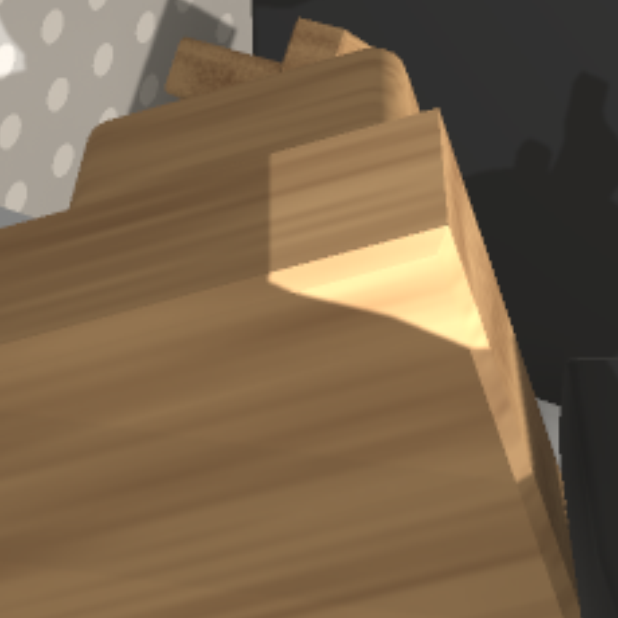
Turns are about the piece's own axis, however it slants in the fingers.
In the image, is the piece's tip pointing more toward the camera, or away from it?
Away
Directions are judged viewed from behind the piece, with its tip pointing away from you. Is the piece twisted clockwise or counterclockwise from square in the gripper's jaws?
Counterclockwise
